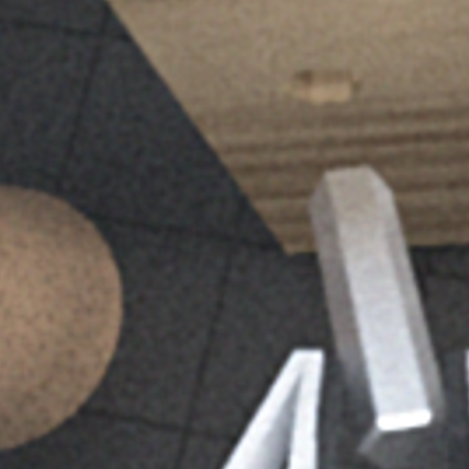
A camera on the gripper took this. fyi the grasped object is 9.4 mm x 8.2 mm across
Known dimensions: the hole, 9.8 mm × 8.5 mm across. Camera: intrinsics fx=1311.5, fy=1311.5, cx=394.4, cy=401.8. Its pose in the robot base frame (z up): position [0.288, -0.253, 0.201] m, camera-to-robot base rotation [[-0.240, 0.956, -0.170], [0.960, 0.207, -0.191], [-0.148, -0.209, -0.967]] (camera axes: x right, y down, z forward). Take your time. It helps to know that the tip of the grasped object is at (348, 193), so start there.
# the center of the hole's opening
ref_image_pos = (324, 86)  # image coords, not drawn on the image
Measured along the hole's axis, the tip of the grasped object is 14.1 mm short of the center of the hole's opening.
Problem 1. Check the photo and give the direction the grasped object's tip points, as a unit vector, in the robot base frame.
[-0.79, -0.44, -0.42]
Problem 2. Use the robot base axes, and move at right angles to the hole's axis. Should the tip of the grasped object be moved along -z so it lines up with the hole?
Yes
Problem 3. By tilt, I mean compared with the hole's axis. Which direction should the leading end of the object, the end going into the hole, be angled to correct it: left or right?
right
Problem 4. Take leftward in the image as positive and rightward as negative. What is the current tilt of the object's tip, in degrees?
8.1°
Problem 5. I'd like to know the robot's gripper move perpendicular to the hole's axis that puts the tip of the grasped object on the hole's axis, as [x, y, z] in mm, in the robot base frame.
[0.8, -3.0, -1.6]
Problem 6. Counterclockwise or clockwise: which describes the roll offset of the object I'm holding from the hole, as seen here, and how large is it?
Clockwise, 8.5°.
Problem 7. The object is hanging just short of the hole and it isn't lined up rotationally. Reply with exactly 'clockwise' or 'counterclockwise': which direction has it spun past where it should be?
clockwise
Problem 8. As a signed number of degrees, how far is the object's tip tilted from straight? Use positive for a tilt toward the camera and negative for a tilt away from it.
-27.6°
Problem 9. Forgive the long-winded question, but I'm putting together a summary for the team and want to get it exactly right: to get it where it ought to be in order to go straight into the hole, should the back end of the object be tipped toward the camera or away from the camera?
Away
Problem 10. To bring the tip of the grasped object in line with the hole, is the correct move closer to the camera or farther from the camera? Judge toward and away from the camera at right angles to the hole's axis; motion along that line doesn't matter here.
Farther
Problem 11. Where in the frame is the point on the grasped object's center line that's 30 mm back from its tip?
(394, 394)
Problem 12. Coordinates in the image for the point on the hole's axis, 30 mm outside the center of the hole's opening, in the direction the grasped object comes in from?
(324, 334)
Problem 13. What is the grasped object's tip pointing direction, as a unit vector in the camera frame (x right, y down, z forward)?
[-0.17, -0.76, 0.63]
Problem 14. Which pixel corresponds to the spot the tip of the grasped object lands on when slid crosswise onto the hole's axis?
(324, 200)
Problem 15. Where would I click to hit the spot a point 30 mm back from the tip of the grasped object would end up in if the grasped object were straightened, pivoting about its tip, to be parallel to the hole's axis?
(350, 455)
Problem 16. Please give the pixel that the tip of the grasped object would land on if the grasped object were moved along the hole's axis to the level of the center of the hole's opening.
(348, 77)
